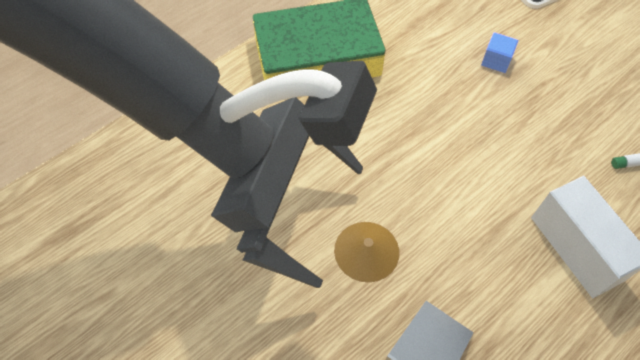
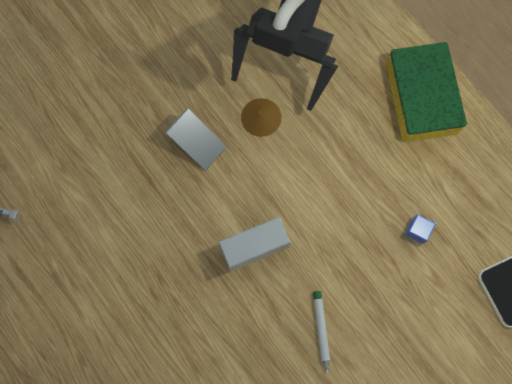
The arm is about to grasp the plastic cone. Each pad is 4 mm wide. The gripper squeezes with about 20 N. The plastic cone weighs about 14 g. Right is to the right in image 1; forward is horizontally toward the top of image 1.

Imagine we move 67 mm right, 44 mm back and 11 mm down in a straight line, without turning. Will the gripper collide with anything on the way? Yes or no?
Yes
